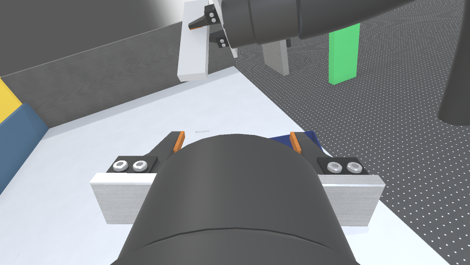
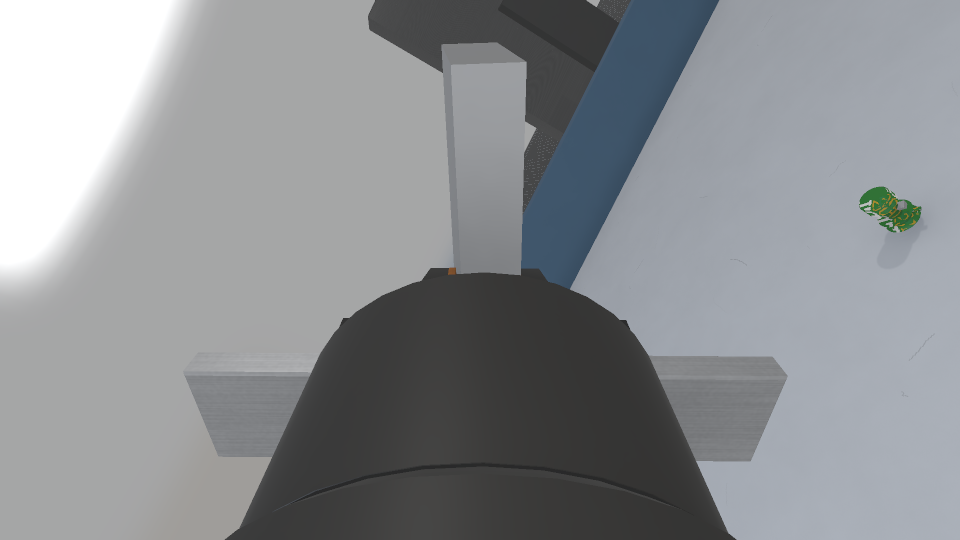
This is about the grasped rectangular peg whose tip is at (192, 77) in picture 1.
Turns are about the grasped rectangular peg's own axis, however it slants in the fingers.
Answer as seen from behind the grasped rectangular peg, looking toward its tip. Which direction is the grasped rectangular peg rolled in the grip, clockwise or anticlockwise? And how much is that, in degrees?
Anticlockwise, 7°
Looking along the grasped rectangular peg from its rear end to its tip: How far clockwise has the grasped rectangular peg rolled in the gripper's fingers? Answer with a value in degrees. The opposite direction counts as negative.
-7
